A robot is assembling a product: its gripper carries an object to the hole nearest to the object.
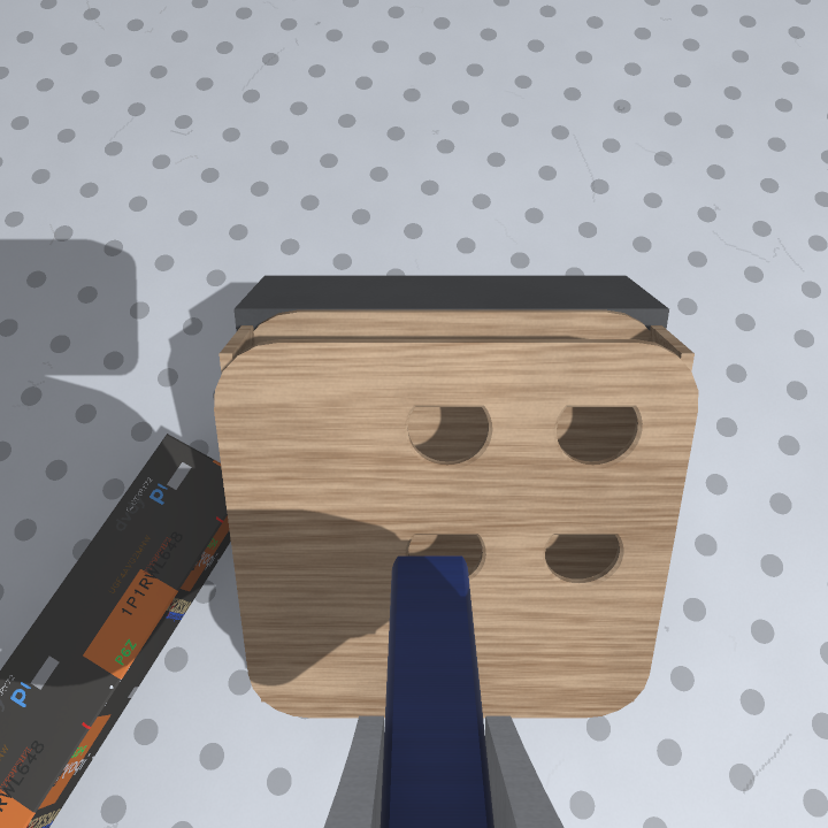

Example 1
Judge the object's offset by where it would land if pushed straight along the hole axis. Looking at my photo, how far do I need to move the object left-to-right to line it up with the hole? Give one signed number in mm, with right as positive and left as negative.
+4 mm

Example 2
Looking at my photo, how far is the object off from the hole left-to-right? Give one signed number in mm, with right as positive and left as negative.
-4 mm

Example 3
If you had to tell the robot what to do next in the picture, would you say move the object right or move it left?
I'd say move it right.

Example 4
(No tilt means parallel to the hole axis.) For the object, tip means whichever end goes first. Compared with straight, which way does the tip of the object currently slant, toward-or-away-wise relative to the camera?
Toward the camera

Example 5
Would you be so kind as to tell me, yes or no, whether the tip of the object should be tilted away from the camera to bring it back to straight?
Yes

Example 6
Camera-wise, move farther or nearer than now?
Farther

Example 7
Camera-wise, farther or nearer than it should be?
Nearer

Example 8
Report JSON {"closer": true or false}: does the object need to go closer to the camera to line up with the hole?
{"closer": false}
